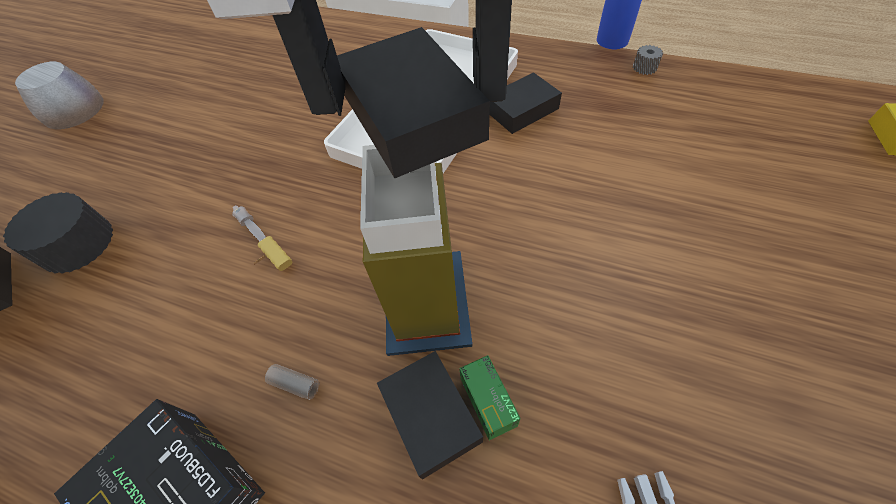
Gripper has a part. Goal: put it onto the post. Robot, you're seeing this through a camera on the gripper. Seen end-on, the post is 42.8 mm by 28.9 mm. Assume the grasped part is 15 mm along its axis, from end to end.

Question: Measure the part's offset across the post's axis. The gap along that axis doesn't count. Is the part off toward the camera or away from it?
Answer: away
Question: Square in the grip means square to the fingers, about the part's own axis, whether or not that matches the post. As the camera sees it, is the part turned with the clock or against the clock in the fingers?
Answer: against
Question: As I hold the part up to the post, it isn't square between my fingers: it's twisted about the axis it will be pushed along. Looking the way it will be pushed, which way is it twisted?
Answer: Counterclockwise
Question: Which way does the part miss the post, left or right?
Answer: right
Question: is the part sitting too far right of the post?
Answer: yes
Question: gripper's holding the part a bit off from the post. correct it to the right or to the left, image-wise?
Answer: to the left
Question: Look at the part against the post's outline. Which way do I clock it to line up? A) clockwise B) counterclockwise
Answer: A
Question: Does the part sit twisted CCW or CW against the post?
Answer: It sits twisted 22° CCW.
